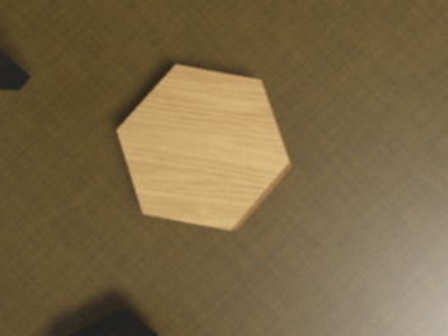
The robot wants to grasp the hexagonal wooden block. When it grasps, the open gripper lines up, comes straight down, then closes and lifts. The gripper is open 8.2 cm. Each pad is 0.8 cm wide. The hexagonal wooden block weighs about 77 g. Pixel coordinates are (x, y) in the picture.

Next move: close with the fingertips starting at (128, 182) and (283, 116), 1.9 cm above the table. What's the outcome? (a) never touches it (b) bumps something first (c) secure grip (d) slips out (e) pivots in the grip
c
